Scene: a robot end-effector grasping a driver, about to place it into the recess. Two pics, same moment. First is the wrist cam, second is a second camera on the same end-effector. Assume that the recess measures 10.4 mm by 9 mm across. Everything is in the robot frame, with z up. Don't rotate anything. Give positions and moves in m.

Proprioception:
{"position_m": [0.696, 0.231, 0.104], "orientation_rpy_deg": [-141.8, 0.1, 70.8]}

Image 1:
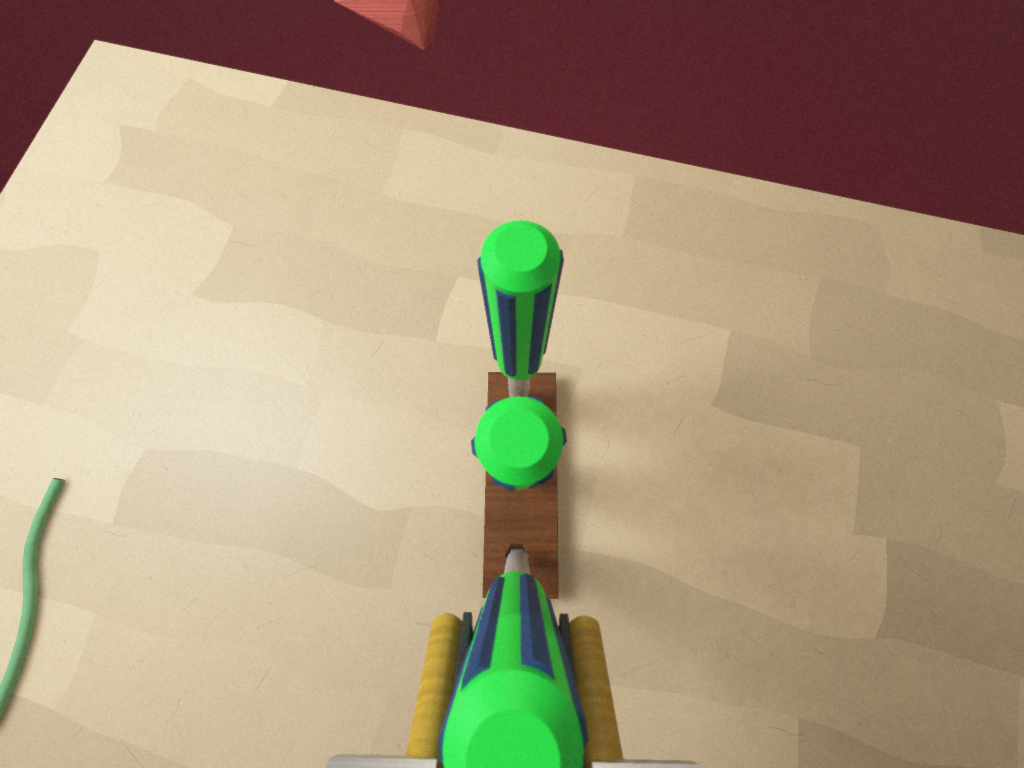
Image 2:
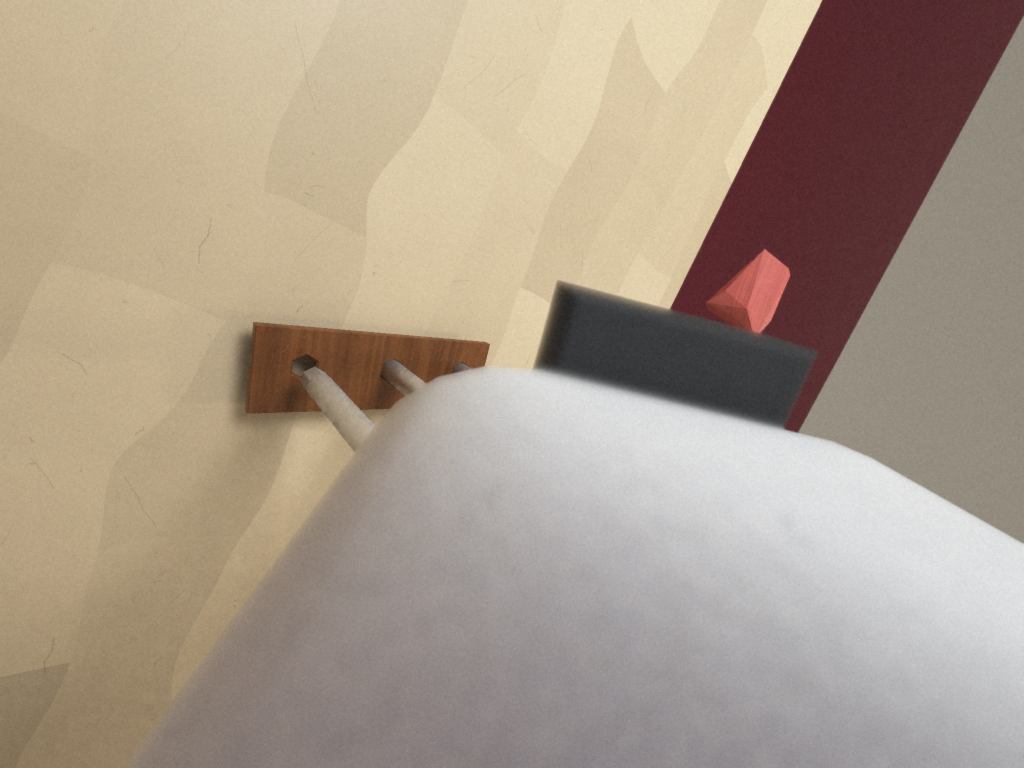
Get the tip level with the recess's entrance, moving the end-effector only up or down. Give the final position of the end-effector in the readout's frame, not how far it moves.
[0.696, 0.231, 0.093]
